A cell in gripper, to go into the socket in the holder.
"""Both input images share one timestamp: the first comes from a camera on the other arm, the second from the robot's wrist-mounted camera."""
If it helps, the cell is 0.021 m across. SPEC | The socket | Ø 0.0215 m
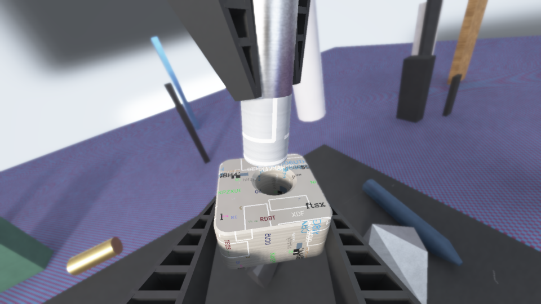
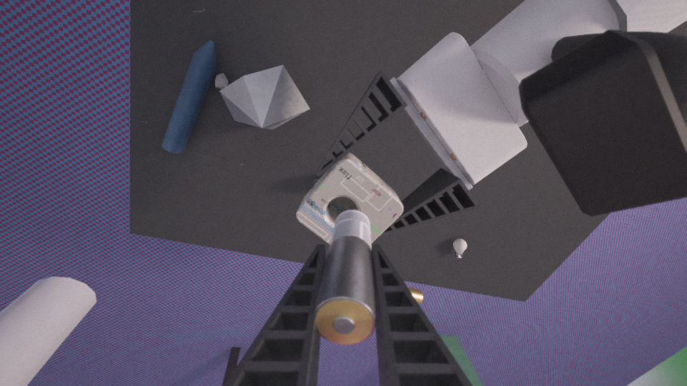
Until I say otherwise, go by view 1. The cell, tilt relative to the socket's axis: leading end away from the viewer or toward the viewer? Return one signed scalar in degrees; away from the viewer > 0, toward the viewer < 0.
-3.1
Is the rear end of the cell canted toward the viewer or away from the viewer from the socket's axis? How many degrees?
3.1° away
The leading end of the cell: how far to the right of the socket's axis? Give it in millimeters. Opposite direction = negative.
-4
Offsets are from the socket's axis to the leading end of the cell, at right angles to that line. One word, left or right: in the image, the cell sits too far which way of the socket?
left
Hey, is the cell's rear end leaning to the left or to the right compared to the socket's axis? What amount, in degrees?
1.3° right
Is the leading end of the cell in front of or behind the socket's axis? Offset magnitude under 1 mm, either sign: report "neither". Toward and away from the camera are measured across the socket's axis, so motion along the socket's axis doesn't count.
in front
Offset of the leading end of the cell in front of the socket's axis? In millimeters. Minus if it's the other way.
5
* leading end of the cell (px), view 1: [265, 155]
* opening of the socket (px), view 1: [274, 179]
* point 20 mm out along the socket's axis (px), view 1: [274, 148]
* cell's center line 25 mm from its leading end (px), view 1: [266, 104]
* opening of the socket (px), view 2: [341, 212]
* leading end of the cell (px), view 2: [352, 225]
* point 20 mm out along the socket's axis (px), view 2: [340, 226]
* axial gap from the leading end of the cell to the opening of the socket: 19 mm
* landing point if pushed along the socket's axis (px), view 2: [351, 212]
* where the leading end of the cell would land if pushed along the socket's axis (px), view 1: [266, 185]
